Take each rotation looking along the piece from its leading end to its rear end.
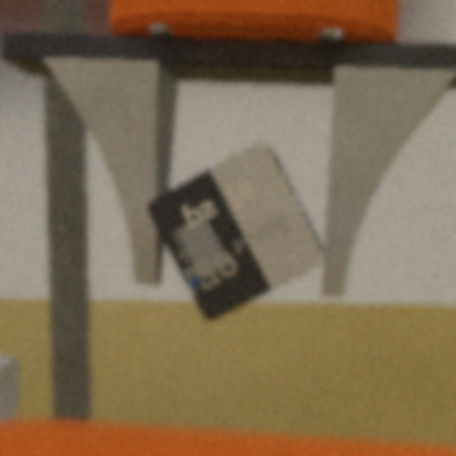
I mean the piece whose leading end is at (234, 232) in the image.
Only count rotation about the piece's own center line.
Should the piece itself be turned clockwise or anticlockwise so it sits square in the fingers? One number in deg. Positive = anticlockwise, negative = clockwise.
-31

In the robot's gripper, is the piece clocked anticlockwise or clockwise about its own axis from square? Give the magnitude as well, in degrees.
Anticlockwise, 31°
